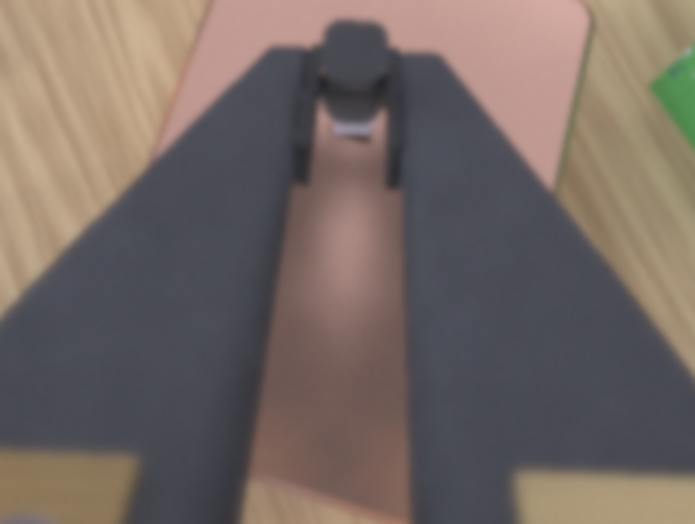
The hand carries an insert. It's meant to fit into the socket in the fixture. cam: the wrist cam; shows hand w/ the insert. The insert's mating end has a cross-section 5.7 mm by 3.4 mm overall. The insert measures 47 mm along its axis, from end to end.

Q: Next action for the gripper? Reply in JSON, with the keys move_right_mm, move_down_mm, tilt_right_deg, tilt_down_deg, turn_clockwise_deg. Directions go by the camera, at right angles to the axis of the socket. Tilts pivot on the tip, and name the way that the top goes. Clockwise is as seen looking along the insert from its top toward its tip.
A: {"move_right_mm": 0.1, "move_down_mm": -0.2, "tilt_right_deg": 0, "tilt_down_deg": -2, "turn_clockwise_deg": 14}
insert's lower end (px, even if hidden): (352, 124)
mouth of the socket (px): (352, 124)
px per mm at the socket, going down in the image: 6.7
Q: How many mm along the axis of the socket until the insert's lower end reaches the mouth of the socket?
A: Hard to tell from nearly end-on: roughly 0 to 9 mm. A side view would settle it.
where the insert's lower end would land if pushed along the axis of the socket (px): (351, 125)
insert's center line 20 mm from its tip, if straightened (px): (352, 93)
